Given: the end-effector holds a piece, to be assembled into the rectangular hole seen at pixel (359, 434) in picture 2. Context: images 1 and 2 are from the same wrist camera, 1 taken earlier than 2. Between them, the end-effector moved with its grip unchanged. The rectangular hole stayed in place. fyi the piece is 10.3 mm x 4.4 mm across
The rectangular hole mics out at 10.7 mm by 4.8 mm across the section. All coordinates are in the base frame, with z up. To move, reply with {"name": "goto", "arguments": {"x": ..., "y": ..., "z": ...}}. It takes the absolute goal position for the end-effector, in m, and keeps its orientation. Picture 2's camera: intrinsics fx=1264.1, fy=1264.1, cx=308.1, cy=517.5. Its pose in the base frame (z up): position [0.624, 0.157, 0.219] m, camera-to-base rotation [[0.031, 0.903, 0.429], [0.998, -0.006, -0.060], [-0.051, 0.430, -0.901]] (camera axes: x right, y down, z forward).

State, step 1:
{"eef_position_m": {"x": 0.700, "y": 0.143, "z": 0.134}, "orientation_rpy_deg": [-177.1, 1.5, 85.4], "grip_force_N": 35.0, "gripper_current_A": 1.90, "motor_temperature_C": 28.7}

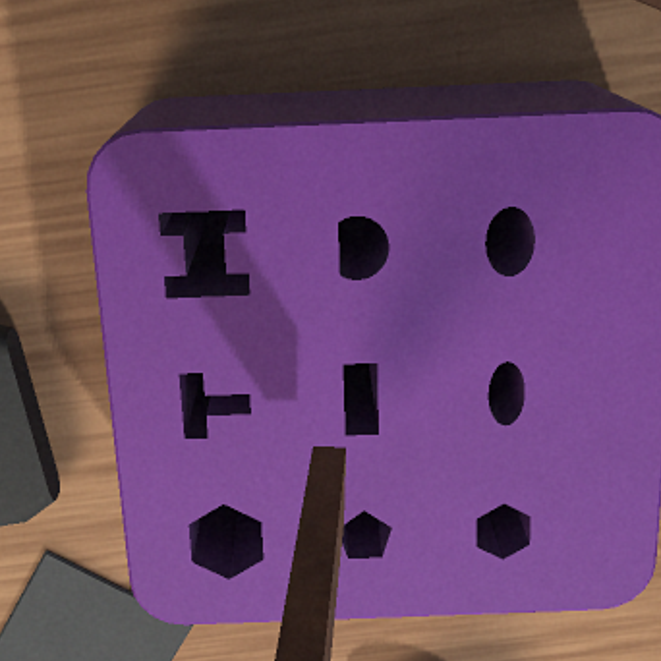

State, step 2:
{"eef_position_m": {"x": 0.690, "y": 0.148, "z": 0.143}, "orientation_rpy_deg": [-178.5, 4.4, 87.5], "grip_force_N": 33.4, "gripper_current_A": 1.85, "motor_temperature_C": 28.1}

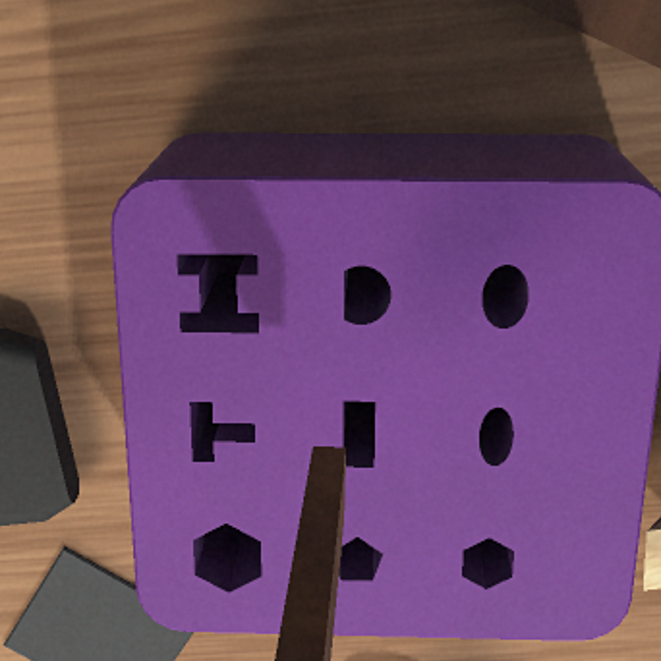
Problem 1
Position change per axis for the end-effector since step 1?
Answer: {"x": -0.010, "y": 0.005, "z": 0.009}
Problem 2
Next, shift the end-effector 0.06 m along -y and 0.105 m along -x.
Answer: {"name": "goto", "arguments": {"x": 0.585, "y": 0.088, "z": 0.143}}
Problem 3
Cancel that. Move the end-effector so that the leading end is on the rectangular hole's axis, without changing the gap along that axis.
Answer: {"name": "goto", "arguments": {"x": 0.693, "y": 0.152, "z": 0.143}}
